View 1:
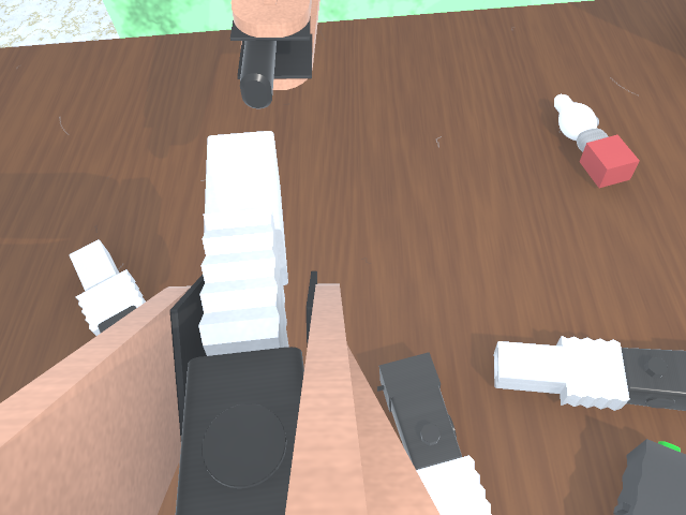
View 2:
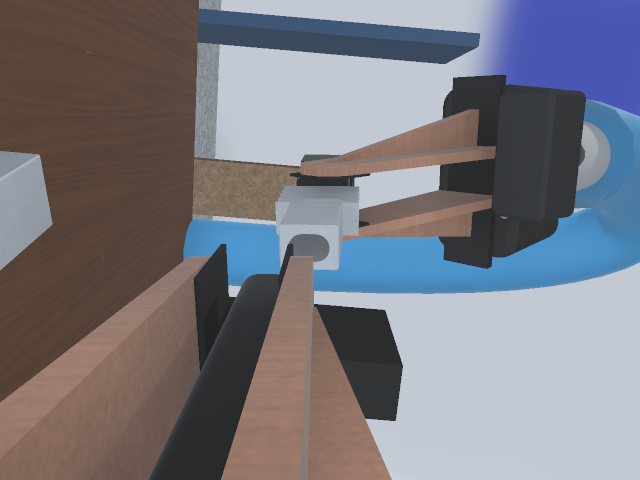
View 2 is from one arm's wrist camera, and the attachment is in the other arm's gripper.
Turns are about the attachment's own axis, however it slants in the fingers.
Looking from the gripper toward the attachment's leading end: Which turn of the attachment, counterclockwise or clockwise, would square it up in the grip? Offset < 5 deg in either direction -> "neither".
neither

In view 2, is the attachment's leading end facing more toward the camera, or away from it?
Toward
